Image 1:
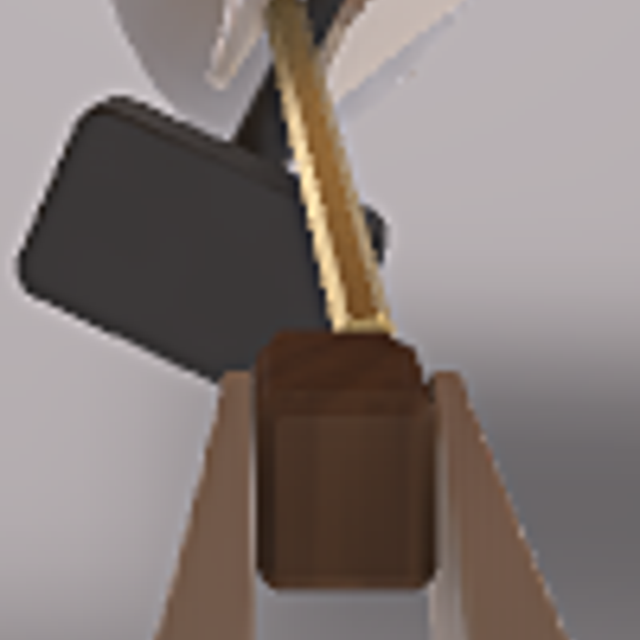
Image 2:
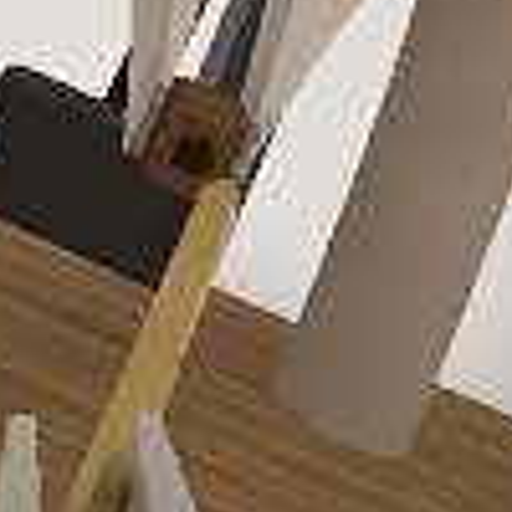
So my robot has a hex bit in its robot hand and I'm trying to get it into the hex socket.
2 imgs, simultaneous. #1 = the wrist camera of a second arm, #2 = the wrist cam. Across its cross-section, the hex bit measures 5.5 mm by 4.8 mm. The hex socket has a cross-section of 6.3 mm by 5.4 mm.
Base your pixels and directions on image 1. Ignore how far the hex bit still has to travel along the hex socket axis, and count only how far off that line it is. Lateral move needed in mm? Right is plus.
-4 mm

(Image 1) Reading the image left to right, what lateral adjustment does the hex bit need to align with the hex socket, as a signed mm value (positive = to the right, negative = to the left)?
-4 mm

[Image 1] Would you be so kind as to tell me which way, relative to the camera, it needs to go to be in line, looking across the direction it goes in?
Toward the camera

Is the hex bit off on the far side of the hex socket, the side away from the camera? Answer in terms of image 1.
Yes

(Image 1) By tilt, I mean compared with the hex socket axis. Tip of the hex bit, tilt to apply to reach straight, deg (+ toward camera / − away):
17°

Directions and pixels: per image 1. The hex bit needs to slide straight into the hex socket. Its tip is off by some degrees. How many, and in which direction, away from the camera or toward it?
17 degrees, away from the camera.

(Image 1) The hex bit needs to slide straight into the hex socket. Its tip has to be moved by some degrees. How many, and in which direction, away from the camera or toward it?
17 degrees, toward the camera.
